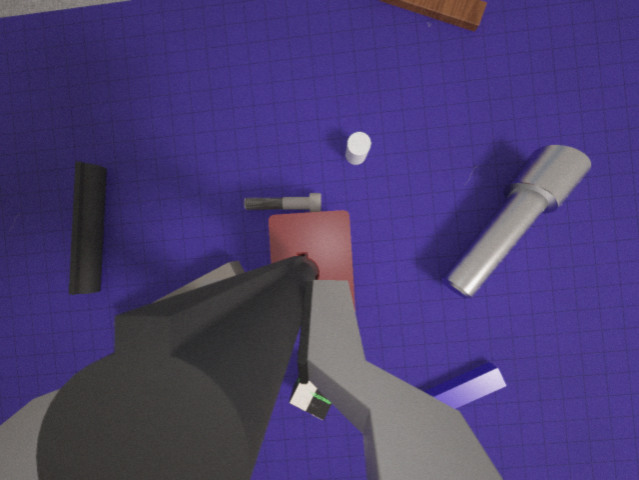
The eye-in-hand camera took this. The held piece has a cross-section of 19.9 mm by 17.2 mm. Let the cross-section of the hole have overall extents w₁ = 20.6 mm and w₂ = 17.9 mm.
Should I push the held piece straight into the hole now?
No. Roll the held piece 4° counterclockwise, as seen from its back end. Then push it straight in.
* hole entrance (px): [303, 273]
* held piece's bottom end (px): [298, 278]
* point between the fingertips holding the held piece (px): [277, 291]
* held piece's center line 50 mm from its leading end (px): [278, 301]
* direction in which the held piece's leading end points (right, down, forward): [0.03, 0.00, 1.00]
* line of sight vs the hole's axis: 9°
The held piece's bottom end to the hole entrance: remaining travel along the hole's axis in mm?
Hard to tell from nearly end-on: about 15 to 30 mm. A look from the side would help.
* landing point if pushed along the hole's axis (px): [302, 273]
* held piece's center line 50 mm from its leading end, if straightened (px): [278, 301]
